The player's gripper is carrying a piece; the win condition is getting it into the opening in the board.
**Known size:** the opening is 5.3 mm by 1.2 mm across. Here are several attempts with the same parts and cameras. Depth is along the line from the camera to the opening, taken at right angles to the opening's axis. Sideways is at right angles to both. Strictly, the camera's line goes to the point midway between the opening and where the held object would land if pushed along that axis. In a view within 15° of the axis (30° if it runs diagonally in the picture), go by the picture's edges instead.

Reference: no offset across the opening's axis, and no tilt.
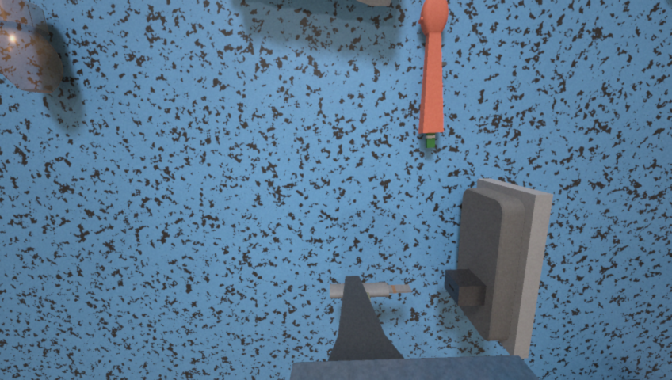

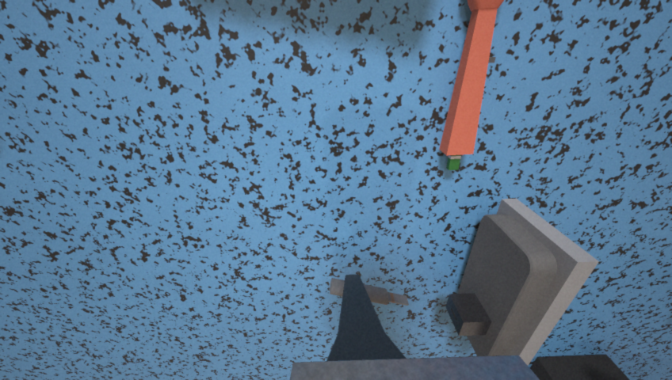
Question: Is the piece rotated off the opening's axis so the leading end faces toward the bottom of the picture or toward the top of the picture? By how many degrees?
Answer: 11° down
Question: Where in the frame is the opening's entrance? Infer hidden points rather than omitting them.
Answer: (453, 314)

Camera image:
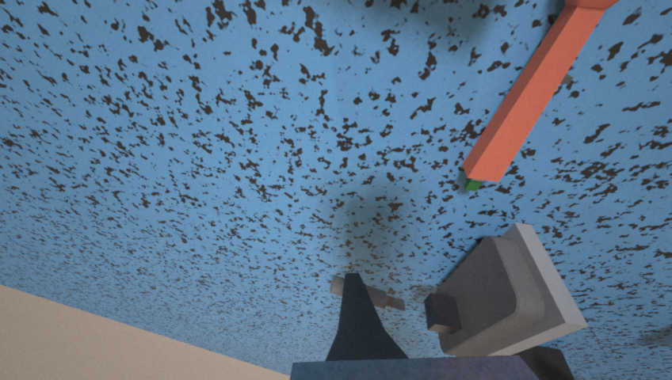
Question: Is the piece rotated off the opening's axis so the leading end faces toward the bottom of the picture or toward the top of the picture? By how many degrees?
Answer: 7° down
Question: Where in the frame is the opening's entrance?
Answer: (429, 311)

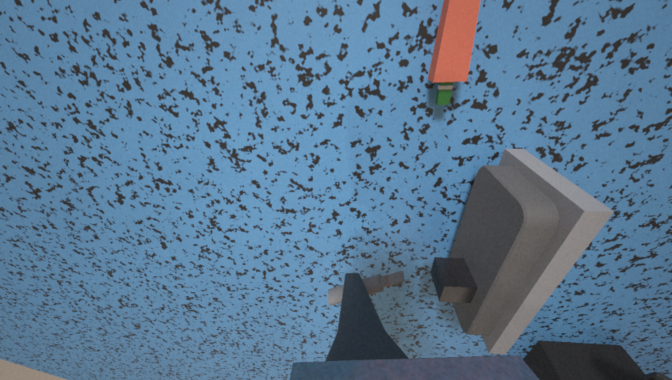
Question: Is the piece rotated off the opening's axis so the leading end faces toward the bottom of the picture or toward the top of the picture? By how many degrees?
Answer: 17° up
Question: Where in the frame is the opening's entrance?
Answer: (436, 278)

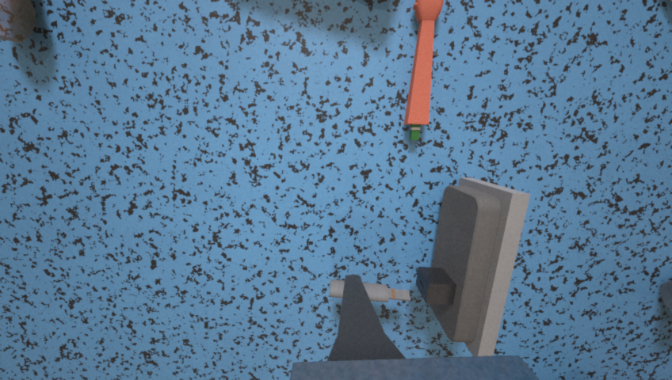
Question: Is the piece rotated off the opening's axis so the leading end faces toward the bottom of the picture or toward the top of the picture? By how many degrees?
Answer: 3° down
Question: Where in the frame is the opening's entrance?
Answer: (421, 284)

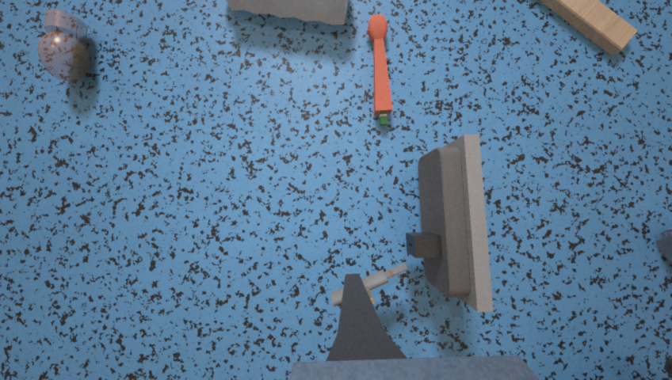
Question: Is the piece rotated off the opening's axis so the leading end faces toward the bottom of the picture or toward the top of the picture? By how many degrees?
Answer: 21° up
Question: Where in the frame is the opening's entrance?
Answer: (410, 244)

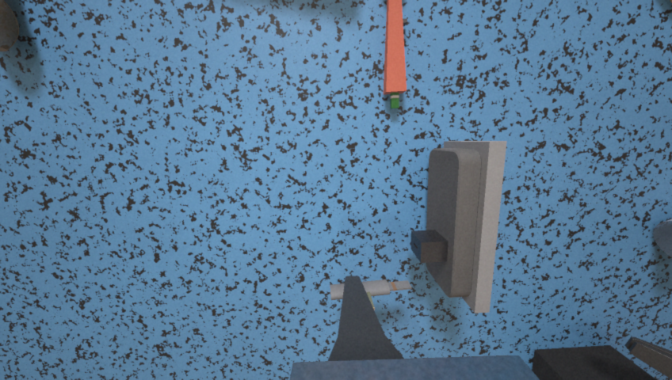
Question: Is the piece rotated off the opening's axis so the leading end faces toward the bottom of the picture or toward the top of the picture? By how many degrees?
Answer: 2° up
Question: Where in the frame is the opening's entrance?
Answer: (415, 246)

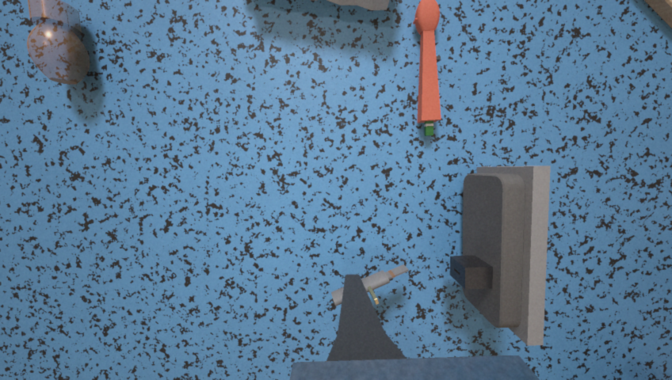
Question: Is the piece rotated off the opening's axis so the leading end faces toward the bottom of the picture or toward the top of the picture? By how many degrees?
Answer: 20° up
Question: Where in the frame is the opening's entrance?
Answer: (457, 271)
